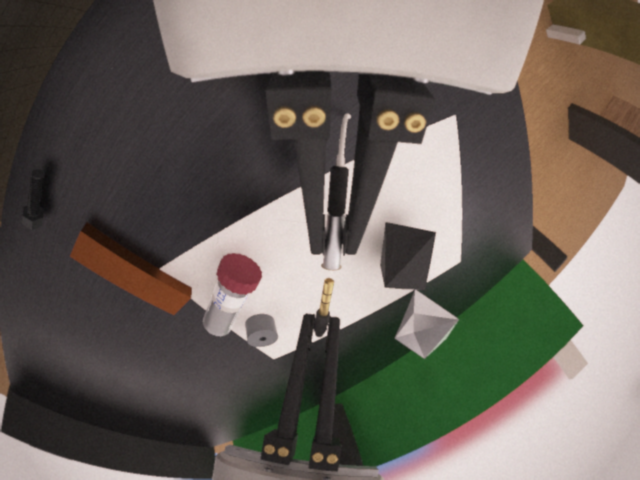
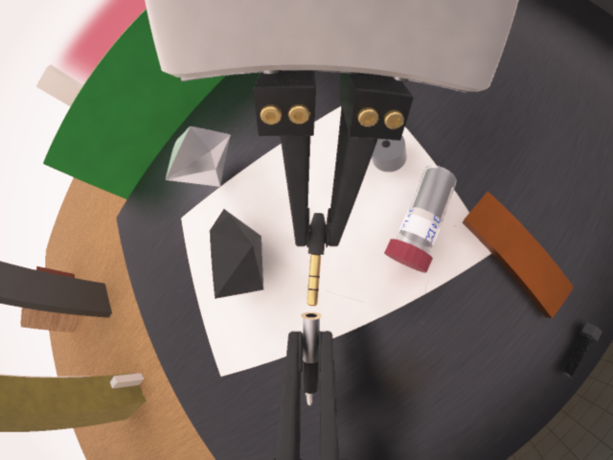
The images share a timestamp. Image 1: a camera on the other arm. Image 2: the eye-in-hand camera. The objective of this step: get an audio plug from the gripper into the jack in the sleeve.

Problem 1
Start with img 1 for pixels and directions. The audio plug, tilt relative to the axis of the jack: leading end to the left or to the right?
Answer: Right

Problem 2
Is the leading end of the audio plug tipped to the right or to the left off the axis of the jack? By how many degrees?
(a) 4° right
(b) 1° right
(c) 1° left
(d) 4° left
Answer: a

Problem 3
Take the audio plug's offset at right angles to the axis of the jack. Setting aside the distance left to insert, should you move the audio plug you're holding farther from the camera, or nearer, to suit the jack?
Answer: Farther

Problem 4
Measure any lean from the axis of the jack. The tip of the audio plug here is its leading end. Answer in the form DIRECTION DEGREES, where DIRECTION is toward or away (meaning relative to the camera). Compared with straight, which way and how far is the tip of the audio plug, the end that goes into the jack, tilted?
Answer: toward 14

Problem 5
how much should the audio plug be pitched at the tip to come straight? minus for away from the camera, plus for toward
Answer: -14°
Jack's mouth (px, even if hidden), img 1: (331, 266)
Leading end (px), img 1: (329, 280)
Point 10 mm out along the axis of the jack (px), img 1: (329, 281)
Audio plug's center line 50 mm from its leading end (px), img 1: (319, 330)
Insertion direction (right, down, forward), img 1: [0.07, -0.95, -0.32]
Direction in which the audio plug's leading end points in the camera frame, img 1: [0.12, -0.83, -0.55]
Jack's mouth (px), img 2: (311, 315)
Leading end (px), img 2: (312, 305)
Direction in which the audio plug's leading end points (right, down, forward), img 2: [-0.08, 0.98, -0.19]
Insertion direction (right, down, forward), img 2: [0.00, 1.00, 0.06]
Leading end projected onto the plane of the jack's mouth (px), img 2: (311, 317)
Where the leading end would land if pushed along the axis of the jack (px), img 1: (330, 268)

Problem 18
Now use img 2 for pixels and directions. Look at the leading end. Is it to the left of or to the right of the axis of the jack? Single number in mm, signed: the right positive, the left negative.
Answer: 0
